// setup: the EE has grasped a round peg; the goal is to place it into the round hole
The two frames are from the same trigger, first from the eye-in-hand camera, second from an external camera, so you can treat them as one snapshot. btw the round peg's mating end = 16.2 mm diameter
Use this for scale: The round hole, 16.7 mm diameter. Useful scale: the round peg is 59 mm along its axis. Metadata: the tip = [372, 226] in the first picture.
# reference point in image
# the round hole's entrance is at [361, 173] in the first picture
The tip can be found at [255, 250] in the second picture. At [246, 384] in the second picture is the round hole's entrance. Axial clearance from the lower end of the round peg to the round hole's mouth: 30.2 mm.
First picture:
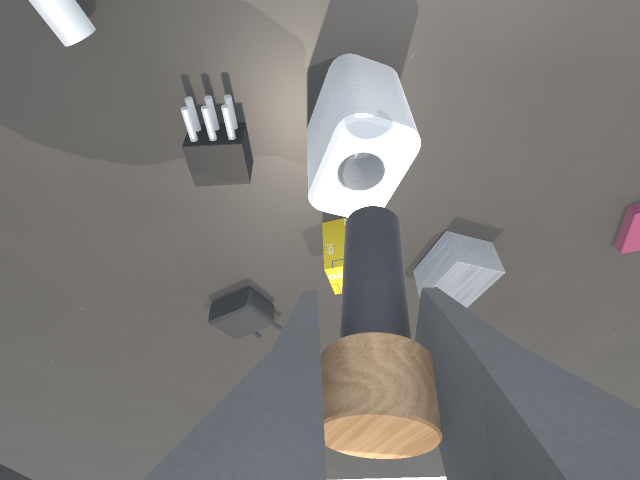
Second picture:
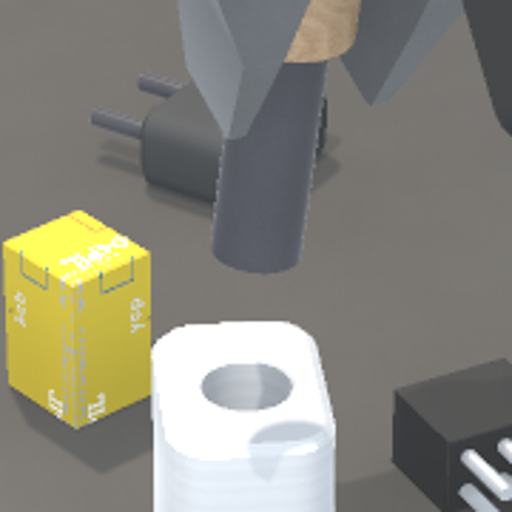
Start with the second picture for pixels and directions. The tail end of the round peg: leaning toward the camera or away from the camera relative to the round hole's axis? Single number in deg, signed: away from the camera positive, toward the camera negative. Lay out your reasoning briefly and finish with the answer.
If it were straight, the round peg would be seen about 59° from end-on
It's seen about 60° from end-on
Its tail end leans 60 - 59 = 1° away from the camera, so its tip points toward the camera
Answer: 1
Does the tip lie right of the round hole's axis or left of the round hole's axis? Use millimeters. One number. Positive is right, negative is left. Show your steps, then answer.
Tip at [255, 250], round hole at [246, 384]
Gap along the axis ≈ 30.2 mm
Pushed straight in, it lands at [254, 393]
Its miss has a component of 8.1 px right
Scale that way ≈ 5.52 px/mm
Offset = 8.1 / 5.52 = 1.5 mm
Answer: 1.5
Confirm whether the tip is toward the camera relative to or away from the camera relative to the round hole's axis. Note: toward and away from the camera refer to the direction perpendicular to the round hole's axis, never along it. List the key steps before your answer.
The second picture: tip at [255, 250], round hole at [246, 384]
The first picture: tip at [372, 226], round hole at [361, 173]
Let g be the gap along the axis, d the offset away from the second picture's camera, and s the offset to the right in the second picture
s ≈ 1.5 mm
In the second picture it looks 23.6 mm out along the axis: 0.84 g + 0.54 d = 23.6
In the first picture it looks 0.7 mm across the axis (right is positive): -0.6 d - 0.8 s = 0.7
Solving: g = 30.1 mm, d = -3.2 mm
Answer: Toward
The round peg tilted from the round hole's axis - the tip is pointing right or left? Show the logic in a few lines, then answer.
Tip at [255, 250]
30 mm back along its center line: [275, 99]
If it were straight, that would be at [256, 99]
The difference has a component of 18.9 px right
At about 5.83 px/mm, that's 18.9 / 5.83 = 3.2 mm
Its tail end leans asin(3.2 / 30) = 6° that way, so its tip points left
Answer: Left
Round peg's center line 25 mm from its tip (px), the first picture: [374, 294]
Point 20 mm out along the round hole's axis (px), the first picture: [367, 212]
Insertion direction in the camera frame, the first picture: [-0.03, -0.73, 0.68]
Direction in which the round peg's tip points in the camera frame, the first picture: [0.08, -0.71, 0.70]
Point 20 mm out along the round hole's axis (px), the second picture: [247, 290]
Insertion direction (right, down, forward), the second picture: [0.03, 0.81, 0.59]
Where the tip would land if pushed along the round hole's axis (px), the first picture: [362, 165]
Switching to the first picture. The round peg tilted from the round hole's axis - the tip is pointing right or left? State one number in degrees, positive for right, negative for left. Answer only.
5
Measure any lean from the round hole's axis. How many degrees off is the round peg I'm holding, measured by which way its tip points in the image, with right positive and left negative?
5°
